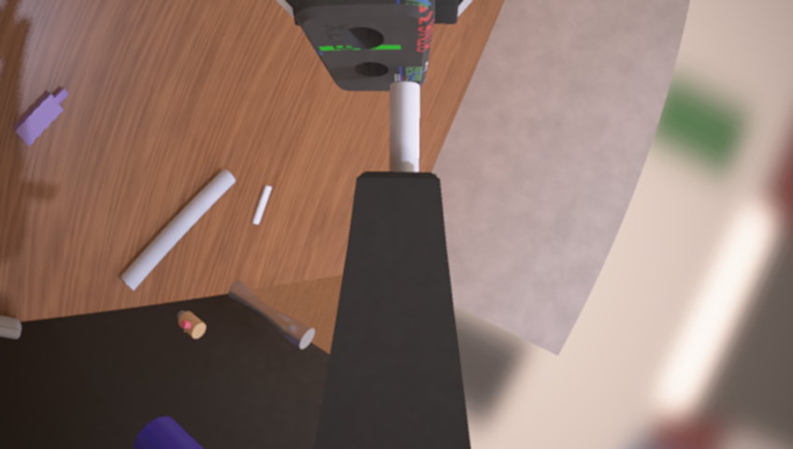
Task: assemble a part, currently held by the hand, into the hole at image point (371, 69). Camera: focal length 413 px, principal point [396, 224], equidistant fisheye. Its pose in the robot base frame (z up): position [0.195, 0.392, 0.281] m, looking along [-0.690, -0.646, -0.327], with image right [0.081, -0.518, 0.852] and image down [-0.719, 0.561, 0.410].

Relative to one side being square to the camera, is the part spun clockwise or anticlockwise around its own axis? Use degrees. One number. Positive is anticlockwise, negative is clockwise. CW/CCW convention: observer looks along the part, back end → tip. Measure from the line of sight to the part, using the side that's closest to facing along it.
5.5
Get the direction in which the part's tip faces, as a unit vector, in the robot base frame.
[0.82, -0.45, -0.34]
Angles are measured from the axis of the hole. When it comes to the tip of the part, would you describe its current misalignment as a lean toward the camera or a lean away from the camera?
Toward
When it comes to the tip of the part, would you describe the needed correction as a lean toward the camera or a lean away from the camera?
Away
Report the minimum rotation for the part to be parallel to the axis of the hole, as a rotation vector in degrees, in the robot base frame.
[-1, 3, -5]
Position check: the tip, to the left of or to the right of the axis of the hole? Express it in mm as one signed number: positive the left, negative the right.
-8
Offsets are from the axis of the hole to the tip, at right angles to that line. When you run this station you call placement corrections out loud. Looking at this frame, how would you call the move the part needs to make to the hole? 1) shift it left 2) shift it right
1
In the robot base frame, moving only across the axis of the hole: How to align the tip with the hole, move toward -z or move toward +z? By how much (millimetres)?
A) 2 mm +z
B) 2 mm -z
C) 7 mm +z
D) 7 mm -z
D
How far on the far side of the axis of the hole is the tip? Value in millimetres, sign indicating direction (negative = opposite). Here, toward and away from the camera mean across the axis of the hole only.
-1
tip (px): [404, 84]
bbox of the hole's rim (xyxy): [354, 62, 388, 76]
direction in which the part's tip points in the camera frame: [0.01, -0.99, -0.16]
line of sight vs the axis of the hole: 72.0°
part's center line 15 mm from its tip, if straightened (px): [403, 150]
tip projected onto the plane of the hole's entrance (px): [404, 69]
